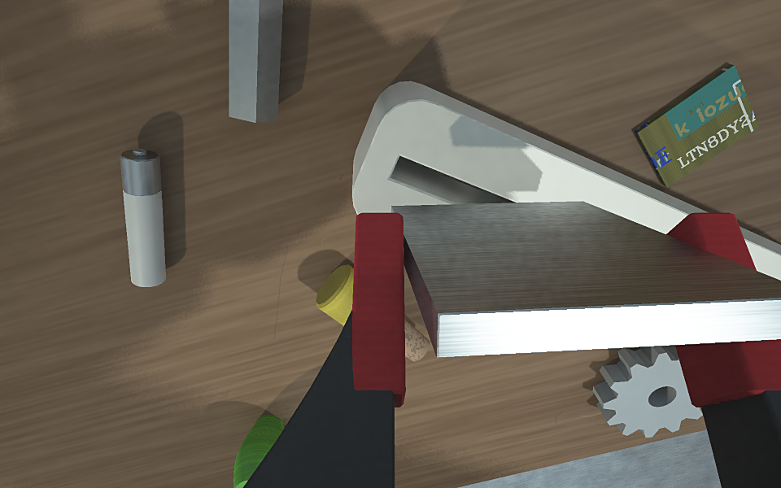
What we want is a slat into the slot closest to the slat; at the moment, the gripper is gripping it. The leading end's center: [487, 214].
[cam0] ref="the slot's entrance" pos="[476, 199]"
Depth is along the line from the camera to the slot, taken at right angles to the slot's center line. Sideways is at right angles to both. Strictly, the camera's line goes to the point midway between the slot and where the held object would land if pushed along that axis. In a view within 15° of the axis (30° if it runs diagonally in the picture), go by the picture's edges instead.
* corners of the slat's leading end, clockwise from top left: [391, 205], [582, 200], [579, 223], [391, 229]
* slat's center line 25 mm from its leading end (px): [526, 244]
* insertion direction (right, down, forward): [-0.06, -0.47, 0.88]
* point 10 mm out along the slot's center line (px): [485, 215]
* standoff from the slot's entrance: 12.6 mm
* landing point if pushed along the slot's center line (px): [476, 195]
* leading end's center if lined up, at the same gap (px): [488, 219]
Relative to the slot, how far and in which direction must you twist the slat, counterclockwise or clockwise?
Twist it 23° clockwise.
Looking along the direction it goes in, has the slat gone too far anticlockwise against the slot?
Yes
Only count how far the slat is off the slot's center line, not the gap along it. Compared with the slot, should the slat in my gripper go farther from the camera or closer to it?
It should go farther from the camera.
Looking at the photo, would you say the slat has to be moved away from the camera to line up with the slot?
Yes
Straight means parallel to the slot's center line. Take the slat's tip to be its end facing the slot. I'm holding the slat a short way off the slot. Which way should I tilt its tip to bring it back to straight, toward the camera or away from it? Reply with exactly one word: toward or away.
toward
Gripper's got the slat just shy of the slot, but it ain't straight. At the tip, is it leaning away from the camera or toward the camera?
Away
